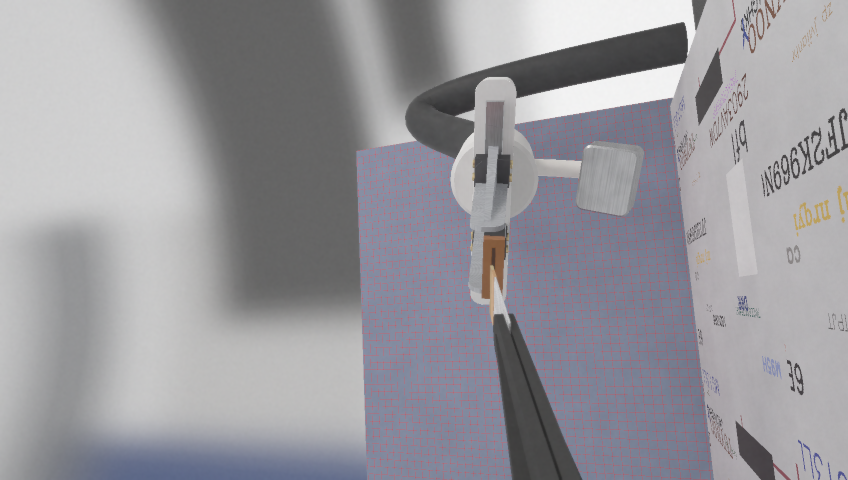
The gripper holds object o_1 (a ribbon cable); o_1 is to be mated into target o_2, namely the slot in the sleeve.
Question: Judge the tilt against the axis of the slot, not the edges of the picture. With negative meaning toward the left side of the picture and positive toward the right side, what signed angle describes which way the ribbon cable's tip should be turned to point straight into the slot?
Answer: +9°

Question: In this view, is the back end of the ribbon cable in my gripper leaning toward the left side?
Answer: No

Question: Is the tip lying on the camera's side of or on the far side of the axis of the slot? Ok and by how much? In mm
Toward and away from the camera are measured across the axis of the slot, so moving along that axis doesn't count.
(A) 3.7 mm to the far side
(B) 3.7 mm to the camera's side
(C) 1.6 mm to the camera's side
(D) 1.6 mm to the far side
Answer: B

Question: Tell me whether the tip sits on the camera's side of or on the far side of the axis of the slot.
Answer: Camera's side

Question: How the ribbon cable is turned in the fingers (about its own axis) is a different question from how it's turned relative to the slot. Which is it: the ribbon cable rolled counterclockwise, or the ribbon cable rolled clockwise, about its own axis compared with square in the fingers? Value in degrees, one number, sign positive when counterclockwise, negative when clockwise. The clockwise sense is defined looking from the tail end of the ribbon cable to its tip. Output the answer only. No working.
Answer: 0

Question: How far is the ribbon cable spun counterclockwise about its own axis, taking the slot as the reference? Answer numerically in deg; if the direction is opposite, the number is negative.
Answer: 1
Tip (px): (491, 289)
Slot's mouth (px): (492, 270)
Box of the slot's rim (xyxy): [490, 248, 495, 291]
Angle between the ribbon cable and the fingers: 0°
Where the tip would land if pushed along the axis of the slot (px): (493, 262)
